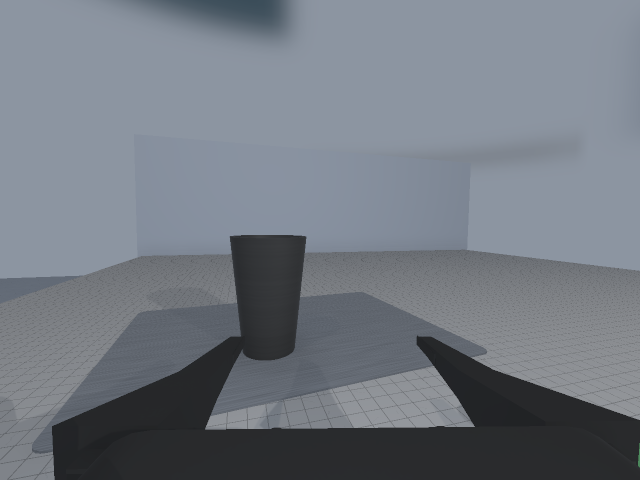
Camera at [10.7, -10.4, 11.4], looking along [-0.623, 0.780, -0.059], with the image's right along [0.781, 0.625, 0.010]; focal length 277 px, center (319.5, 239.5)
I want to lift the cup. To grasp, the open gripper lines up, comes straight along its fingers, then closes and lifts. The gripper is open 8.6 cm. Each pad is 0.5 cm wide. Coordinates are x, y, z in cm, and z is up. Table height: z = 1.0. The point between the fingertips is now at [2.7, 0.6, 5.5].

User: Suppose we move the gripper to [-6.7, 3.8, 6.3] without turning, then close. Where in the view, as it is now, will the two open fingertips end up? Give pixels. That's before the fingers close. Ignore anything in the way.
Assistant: [206, 285] and [314, 285]

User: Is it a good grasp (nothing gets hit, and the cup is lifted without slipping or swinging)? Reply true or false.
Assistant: true

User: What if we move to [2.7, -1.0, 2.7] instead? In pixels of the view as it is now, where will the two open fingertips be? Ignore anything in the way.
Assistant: [216, 412] and [402, 410]

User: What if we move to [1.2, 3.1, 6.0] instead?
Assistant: [265, 311] and [406, 311]

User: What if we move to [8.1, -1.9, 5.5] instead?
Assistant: [285, 412] and [558, 410]

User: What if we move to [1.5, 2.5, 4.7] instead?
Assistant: [259, 338] and [406, 338]

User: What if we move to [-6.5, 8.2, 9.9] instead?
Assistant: [252, 238] and [347, 239]

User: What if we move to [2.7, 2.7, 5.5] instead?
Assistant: [277, 327] and [430, 327]

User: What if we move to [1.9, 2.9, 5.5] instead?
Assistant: [270, 323] and [416, 323]

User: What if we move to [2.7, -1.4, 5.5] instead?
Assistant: [207, 354] and [401, 354]
